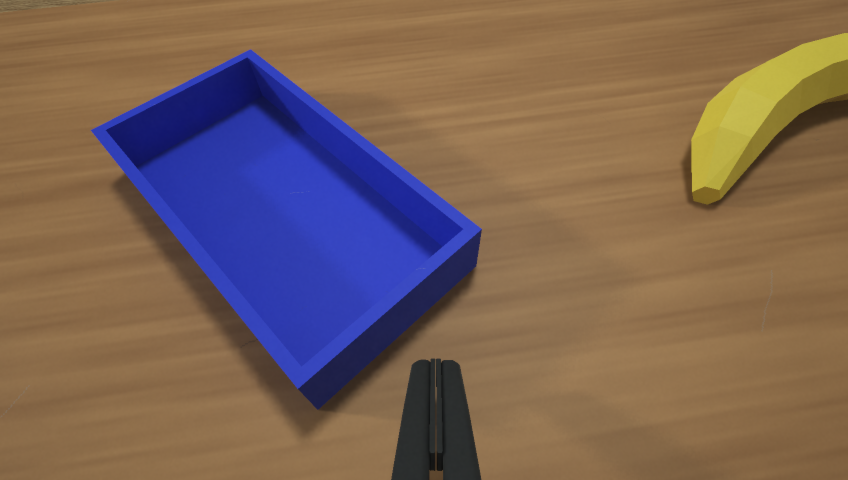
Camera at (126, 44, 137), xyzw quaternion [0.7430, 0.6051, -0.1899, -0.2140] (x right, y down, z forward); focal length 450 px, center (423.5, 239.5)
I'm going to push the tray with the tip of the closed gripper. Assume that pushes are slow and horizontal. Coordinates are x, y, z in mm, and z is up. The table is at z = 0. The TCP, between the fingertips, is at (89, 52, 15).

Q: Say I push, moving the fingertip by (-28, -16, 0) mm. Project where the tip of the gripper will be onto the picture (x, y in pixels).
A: (364, 287)

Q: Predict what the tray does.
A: It slides along with almost no turn.
